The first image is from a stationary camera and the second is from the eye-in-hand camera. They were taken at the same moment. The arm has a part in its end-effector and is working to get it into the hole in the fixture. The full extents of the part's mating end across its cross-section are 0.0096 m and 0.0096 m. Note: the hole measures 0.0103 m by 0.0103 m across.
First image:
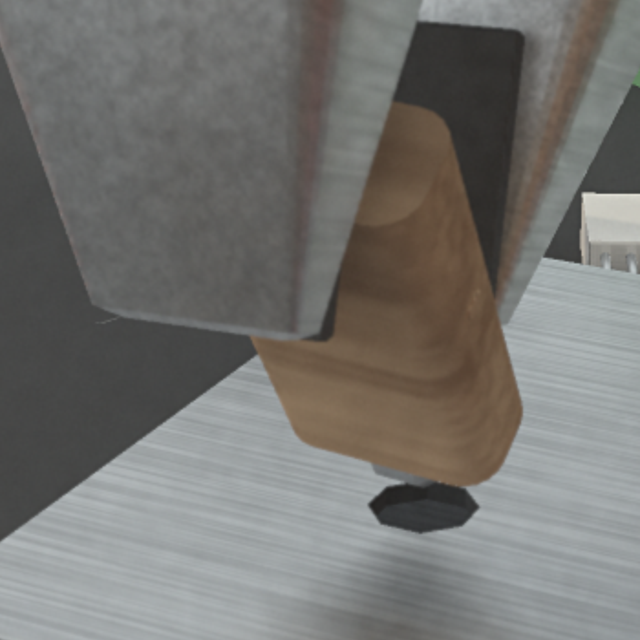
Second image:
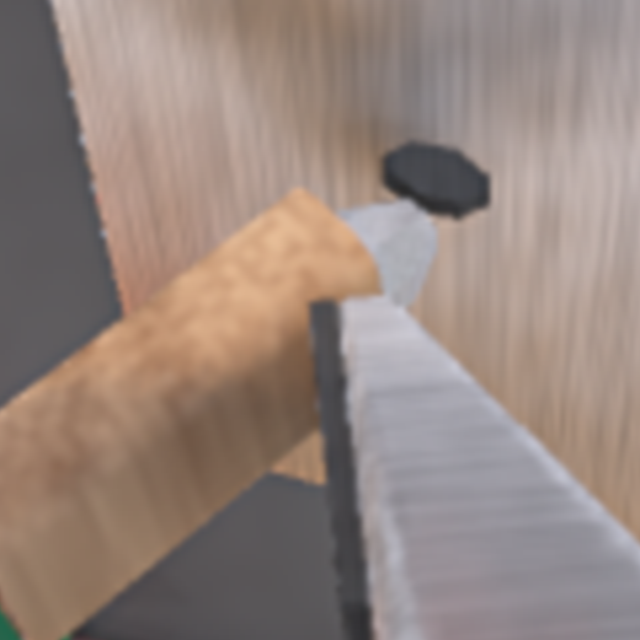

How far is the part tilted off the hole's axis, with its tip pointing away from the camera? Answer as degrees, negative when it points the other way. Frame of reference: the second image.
-11.8
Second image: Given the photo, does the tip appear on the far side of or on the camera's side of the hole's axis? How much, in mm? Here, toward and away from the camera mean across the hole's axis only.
0 mm
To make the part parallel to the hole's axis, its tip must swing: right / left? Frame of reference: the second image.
left
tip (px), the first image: [423, 463]
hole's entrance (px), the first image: [423, 506]
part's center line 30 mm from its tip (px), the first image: [360, 289]
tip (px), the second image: [419, 222]
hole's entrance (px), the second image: [435, 181]
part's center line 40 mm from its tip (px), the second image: [70, 495]
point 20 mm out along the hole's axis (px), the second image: [384, 358]
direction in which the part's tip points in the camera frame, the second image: [0.79, -0.53, 0.31]
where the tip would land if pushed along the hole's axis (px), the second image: [431, 181]
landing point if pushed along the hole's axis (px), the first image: [423, 508]
